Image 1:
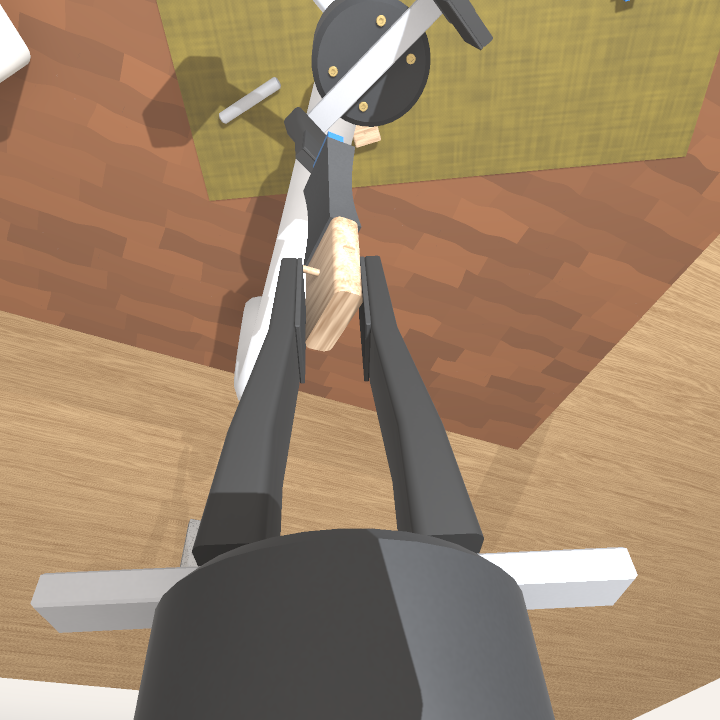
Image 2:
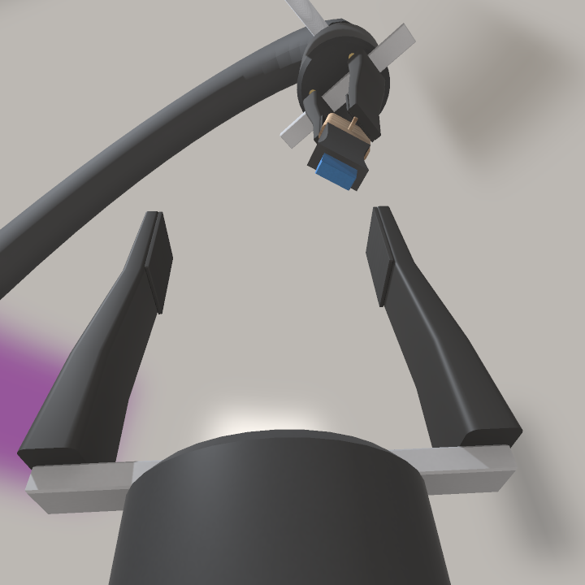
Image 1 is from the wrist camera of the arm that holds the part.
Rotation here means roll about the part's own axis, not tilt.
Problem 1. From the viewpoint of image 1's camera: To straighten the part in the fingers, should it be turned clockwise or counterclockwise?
counterclockwise
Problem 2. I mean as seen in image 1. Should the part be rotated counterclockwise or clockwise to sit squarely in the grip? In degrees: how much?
counterclockwise, 24°
